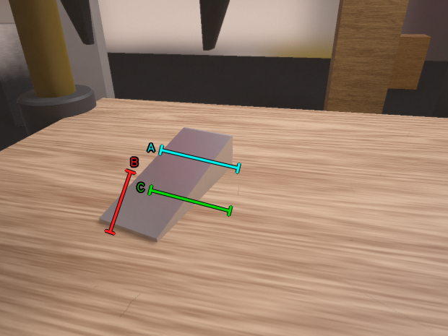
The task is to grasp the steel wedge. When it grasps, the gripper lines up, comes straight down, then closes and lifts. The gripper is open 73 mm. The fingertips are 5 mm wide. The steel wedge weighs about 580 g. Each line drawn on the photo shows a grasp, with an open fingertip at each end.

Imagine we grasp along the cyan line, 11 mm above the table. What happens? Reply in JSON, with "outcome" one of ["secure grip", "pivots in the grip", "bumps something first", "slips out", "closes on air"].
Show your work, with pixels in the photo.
Open fingertips: [161, 149] and [238, 168]
Way in: clear.
The fingers overlap it by 14 mm from their tips.
Width at the pads: 44 mm
Once gripped, the pads press on it head-on.
Weight: about 580 g
Center of mass: [184, 170], 20 mm horizontally from the middle of where it's gripped
The pads can hold that.
Answer: {"outcome": "secure grip"}
